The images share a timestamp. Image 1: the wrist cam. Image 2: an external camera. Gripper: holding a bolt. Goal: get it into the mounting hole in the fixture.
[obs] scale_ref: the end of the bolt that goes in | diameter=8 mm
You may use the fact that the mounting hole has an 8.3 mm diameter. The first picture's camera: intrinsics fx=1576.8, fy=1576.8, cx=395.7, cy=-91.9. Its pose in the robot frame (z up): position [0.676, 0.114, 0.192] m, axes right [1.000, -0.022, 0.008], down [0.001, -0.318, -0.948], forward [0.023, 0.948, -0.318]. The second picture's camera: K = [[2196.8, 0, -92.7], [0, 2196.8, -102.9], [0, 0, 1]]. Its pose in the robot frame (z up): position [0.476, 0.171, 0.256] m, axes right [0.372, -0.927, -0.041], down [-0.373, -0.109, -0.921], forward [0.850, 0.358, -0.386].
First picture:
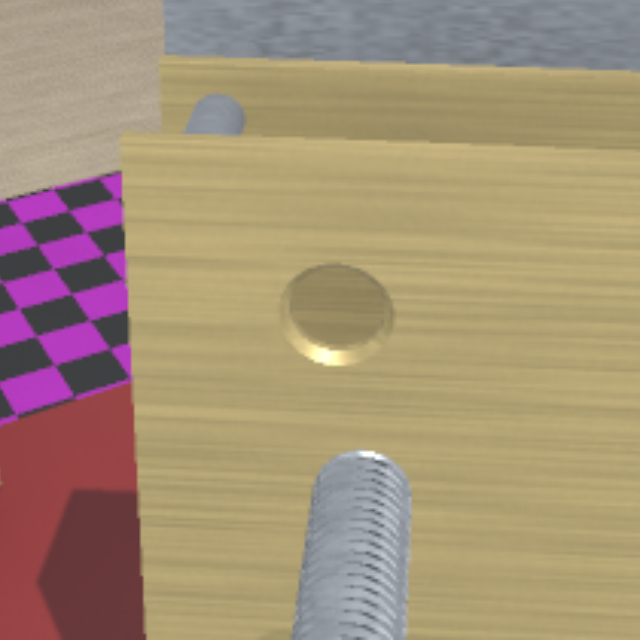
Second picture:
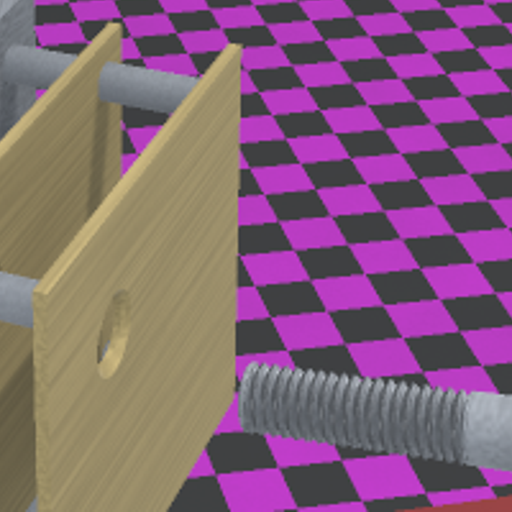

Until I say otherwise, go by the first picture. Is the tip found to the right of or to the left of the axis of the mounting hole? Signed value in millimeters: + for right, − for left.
4

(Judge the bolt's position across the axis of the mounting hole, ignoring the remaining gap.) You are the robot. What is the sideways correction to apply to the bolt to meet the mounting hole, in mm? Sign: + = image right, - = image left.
-4 mm

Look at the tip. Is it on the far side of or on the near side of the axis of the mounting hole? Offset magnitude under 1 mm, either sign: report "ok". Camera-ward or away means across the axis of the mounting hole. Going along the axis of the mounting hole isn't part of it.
Far side

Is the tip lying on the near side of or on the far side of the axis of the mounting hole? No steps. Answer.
Far side

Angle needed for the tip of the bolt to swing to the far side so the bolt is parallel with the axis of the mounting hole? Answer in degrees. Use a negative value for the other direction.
-6

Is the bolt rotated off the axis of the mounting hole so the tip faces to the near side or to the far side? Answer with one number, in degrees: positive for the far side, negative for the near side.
6

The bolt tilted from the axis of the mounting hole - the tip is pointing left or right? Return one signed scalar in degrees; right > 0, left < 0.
-1
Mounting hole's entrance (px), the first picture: [336, 315]
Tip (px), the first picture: [362, 492]
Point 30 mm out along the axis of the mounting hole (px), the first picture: [292, 561]
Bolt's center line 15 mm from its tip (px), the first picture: [350, 617]
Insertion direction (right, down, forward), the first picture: [0.06, -0.32, 0.95]
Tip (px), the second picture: [248, 396]
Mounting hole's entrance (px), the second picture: [114, 333]
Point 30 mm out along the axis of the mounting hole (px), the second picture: [380, 397]
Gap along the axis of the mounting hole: 14 mm
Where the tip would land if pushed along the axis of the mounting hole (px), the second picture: [126, 366]
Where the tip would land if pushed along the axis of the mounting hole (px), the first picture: [376, 382]

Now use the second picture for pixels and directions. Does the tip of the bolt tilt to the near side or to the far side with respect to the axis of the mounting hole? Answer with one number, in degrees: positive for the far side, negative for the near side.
2

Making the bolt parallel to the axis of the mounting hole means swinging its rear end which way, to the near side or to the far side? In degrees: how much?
Far side, 2°
